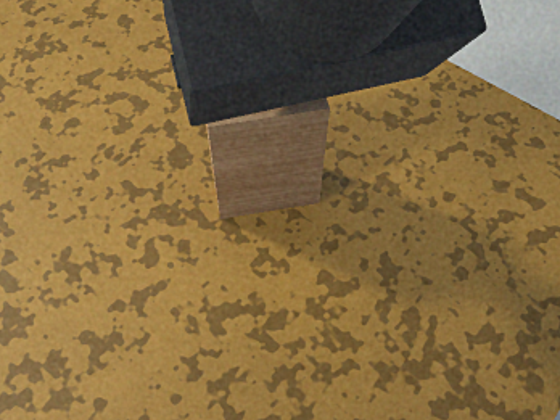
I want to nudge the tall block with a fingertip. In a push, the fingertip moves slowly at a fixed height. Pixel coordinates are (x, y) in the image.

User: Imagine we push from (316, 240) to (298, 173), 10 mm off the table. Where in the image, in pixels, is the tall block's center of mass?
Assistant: (264, 146)

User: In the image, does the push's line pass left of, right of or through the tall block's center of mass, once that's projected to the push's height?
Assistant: Right of it

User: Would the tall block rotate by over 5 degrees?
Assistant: Yes.
